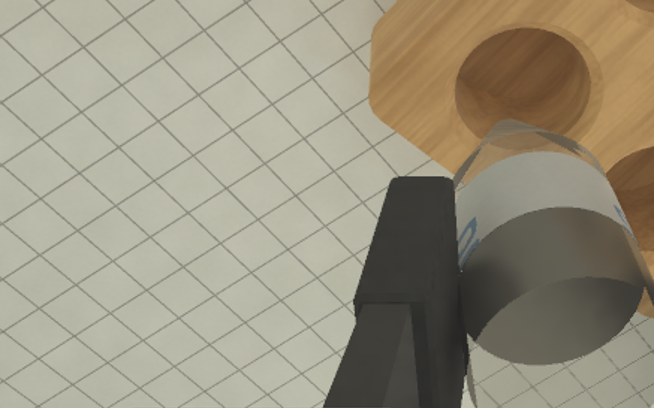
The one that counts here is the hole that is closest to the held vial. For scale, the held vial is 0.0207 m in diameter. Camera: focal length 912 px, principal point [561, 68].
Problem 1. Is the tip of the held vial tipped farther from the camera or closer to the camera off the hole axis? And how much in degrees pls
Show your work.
Tip at [507, 135]
30 mm back along its center line: [543, 258]
If it were straight, that would be at [537, 265]
The difference has a component of 5.0 px closer to the camera
At about 7.02 px/mm, that's 5.0 / 7.02 = 0.7 mm
Its tail end leans asin(0.7 / 30) = 1° that way, so its tip points farther from the camera
Final answer: 1° farther

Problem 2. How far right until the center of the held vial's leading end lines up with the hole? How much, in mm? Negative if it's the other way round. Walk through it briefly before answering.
Tip at [507, 135], hole at [524, 95]
Gap along the axis ≈ 11.6 mm
Pushed straight in, it lands at [499, 97]
Its miss has a component of 25.4 px left
Scale that way ≈ 6.49 px/mm
Offset = 25.4 / 6.49 = 3.9 mm
Final answer: 3.9

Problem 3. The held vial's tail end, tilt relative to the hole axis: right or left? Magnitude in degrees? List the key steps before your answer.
Tip at [507, 135]
30 mm back along its center line: [543, 258]
If it were straight, that would be at [537, 265]
The difference has a component of 7.4 px right
At about 8.83 px/mm, that's 7.4 / 8.83 = 0.8 mm
Its tail end leans asin(0.8 / 30) = 2° that way, so its tip points left
Final answer: 2° right

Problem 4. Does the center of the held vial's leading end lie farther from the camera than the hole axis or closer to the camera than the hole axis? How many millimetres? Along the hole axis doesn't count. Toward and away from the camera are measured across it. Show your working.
Tip at [507, 135], hole at [524, 95]
Gap along the axis ≈ 11.6 mm
Pushed straight in, it lands at [499, 97]
Its miss has a component of 4.6 px closer to the camera
Scale that way ≈ 5.7 px/mm
Offset = 4.6 / 5.7 = 0.8 mm
Final answer: 0.8 mm closer
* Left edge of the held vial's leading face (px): [490, 139]
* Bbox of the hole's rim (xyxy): [455, 32, 592, 155]
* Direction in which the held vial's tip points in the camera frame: [-0.19, -0.40, 0.90]
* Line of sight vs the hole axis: 28°
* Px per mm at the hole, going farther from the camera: 5.7
